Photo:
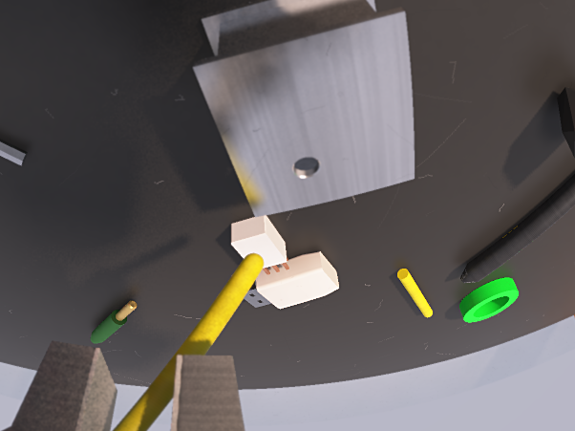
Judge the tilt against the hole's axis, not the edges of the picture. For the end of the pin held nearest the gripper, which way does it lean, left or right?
left

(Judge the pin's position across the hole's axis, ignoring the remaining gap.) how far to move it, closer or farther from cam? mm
closer, 19 mm

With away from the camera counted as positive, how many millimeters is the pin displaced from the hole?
19 mm

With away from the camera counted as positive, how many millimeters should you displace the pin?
-19 mm

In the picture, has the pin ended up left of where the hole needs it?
Yes
